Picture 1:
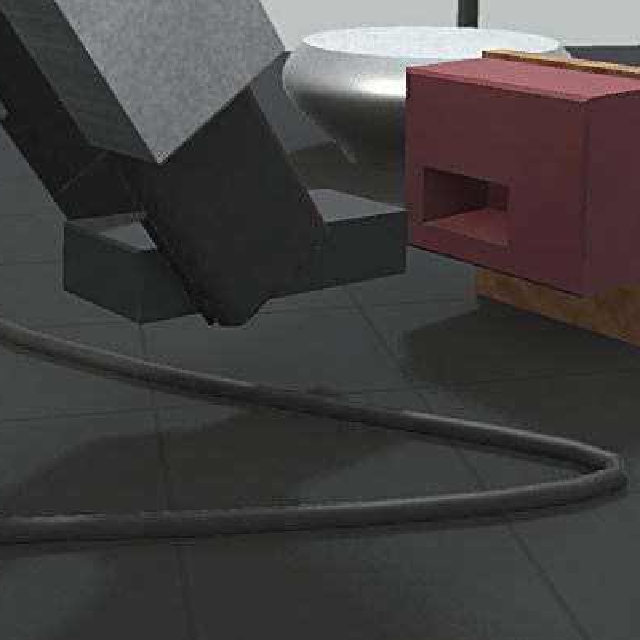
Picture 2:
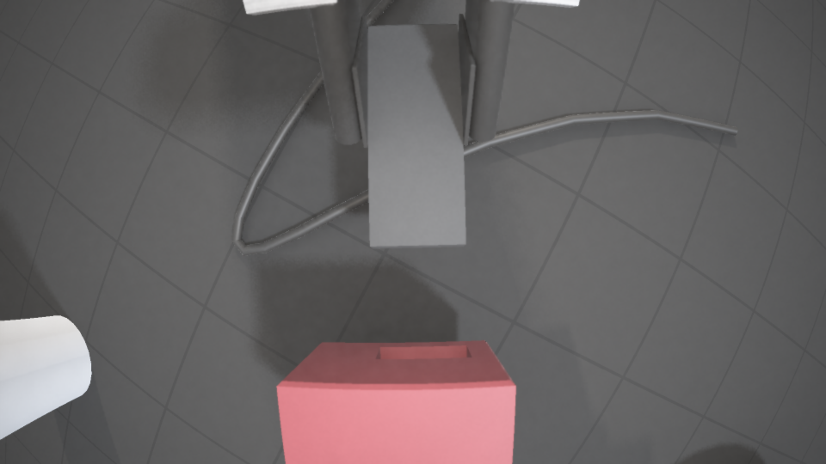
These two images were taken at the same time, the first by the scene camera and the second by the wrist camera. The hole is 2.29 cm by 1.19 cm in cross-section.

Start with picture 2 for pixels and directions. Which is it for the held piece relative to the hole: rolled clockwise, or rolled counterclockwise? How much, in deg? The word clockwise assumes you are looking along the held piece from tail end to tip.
counterclockwise, 1 deg
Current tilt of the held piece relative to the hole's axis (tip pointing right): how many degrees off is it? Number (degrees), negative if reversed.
0
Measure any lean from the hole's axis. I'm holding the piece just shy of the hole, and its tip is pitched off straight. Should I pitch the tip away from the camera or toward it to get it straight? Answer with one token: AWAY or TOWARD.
TOWARD
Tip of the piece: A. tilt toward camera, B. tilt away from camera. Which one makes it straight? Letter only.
A
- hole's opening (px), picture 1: x=464, y=205
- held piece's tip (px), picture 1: x=367, y=229
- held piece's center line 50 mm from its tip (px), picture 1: x=130, y=266
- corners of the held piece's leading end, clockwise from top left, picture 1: x=330, y=191, x=408, y=212, x=406, y=268, x=328, y=244
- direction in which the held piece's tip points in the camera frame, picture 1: [0.73, -0.08, 0.68]
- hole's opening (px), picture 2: x=423, y=352
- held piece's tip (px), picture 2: x=417, y=246
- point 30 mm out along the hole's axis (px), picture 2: x=421, y=232
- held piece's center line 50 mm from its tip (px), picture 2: x=413, y=51
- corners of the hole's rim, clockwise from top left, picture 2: x=380, y=347, x=466, y=345, x=472, y=357, x=375, y=359
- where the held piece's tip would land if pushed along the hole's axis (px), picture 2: x=420, y=352
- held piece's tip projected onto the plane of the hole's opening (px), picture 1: x=467, y=205
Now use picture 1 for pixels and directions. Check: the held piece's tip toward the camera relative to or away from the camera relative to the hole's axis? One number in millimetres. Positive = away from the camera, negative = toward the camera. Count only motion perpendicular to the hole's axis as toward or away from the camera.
-1
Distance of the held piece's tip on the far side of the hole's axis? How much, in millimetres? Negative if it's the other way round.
-1
